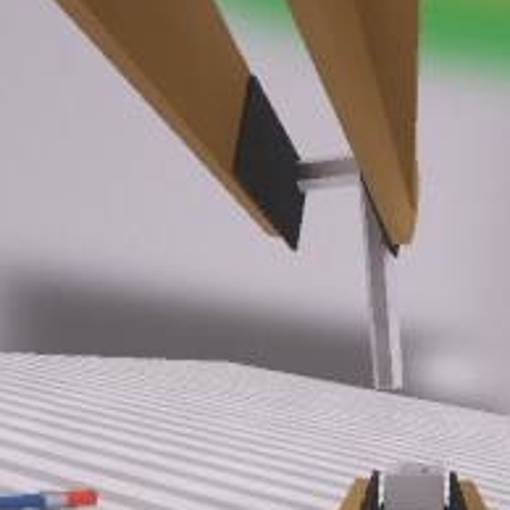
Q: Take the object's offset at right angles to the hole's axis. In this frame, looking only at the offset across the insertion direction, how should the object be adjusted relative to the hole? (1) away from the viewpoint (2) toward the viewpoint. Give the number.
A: 2
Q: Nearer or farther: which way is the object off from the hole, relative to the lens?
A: Farther
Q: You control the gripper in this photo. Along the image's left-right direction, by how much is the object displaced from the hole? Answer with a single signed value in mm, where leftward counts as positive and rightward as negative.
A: +6.9 mm
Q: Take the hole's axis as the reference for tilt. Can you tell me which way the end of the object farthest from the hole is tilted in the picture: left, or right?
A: Left
